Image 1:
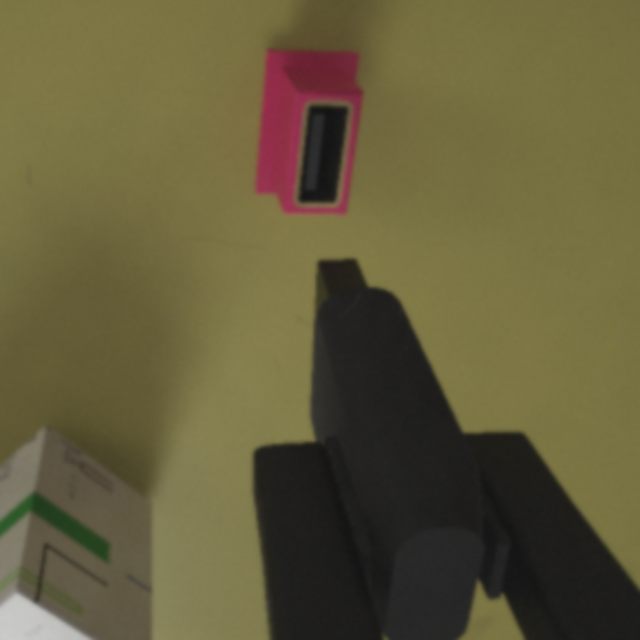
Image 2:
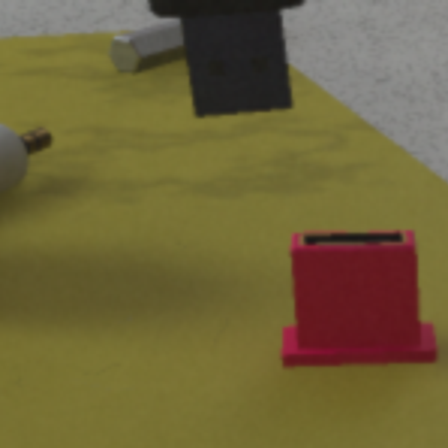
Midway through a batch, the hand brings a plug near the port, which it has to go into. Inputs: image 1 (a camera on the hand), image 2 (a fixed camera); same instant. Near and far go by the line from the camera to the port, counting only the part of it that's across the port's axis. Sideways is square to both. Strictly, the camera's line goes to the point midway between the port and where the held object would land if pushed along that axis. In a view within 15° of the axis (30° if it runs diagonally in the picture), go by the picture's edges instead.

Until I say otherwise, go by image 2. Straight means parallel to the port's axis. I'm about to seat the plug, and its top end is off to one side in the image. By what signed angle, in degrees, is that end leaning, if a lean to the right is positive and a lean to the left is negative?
-3.4°
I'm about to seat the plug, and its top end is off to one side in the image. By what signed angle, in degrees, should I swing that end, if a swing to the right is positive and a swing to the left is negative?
3.4°
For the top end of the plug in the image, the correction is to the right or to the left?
right
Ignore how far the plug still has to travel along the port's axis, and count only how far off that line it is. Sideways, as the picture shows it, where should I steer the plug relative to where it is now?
Further right
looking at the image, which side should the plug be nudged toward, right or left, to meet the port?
right
